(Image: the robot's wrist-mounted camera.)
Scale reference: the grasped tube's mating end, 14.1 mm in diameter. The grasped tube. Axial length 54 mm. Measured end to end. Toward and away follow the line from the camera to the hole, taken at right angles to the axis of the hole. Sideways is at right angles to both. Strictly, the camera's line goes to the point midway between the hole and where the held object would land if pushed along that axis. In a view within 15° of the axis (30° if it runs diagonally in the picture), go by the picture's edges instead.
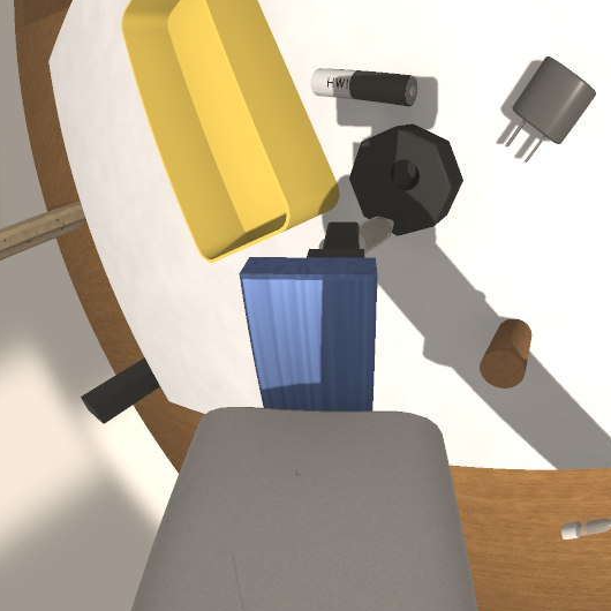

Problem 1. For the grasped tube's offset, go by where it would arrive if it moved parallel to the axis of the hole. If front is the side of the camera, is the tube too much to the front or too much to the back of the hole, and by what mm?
Too much to the back, 18.3 mm.

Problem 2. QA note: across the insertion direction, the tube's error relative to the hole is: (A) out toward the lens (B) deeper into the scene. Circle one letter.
B

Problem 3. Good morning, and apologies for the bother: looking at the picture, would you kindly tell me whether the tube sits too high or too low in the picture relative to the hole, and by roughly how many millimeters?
Too low, by 19.6 mm
